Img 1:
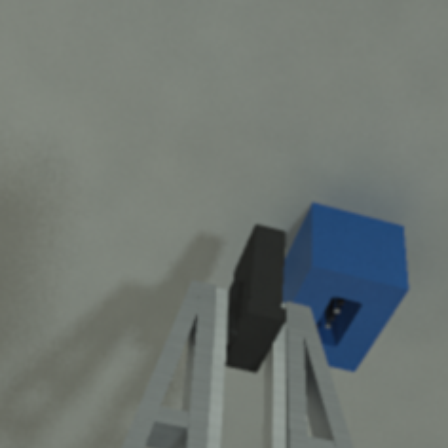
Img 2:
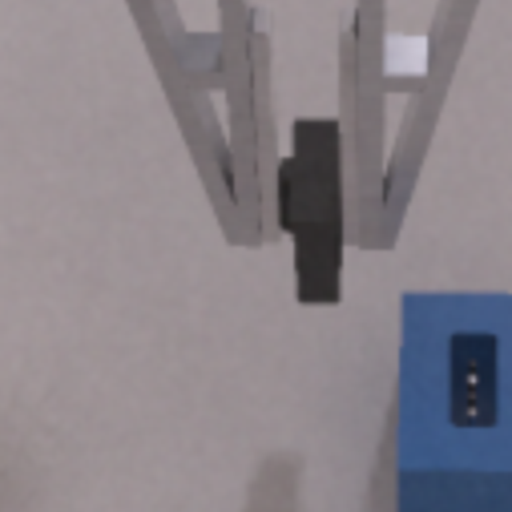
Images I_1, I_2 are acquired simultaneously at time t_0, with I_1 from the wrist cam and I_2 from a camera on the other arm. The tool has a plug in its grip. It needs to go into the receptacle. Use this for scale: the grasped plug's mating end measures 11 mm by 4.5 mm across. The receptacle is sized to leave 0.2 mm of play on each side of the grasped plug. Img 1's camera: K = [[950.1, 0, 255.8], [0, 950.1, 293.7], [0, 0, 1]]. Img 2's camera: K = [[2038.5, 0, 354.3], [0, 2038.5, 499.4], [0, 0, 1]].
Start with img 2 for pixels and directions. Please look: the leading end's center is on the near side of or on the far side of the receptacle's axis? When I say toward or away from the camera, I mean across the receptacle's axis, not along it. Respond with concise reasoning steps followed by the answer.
Img 2: leading end at (320, 261), receptacle at (473, 379)
Img 1: leading end at (259, 251), receptacle at (334, 322)
Let g be the gap along the axis, d the offset away from img 2's camera, and s the offset to the right in img 2
s ≈ -16.0 mm
In img 2 it looks 11.4 mm out along the axis: 0.55 g + 0.84 d + 0.06 s = 11.4
In img 1 it looks -10.1 mm out along the axis: 0.77 g - 0.6 d + 0.22 s = -10.1
Solving: g = 1.9 mm, d = 13.4 mm
=> far side
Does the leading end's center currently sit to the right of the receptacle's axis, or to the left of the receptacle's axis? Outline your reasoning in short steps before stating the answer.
Leading end at (320, 261), receptacle at (473, 379)
Gap along the axis ≈ 2.0 mm
Pushed straight in, it lands at (321, 272)
Its miss has a component of 152.9 px left
Scale that way ≈ 9.55 px/mm
Offset = 152.9 / 9.55 = 16.0 mm
=> left
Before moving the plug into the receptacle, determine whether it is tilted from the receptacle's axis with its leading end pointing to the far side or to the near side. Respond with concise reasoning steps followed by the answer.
If it were straight, the plug would be seen about 36° from end-on
It's seen about 34° from end-on
Its tail end leans 36 - 34 = 2° to the near side, so its leading end points to the far side
=> far side
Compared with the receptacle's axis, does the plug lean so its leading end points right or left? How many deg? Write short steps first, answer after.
Leading end at (320, 261)
10 mm back along its center line: (317, 206)
If it were straight, that would be at (317, 202)
The difference has a component of 0.3 px right
At about 9.87 px/mm, that's 0.3 / 9.87 = 0.0 mm
Its tail end leans asin(0.0 / 10) = 0° that way
=> 0°
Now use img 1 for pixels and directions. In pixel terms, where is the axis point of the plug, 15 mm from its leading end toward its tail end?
(253, 337)
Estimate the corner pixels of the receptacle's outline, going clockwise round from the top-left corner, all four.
(332, 295), (363, 303), (336, 347), (307, 340)
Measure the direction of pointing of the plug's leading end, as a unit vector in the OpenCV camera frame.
[0.06, -0.78, 0.63]
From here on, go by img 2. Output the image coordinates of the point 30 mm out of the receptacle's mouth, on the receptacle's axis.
(485, 198)
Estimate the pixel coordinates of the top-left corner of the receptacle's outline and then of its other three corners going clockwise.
(450, 332), (497, 333), (497, 427), (449, 426)
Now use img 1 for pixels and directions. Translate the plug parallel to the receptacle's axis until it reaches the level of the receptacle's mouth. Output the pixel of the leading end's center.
(260, 241)
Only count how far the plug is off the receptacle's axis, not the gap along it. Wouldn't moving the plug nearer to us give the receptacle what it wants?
No
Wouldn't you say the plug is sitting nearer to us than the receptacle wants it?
Yes
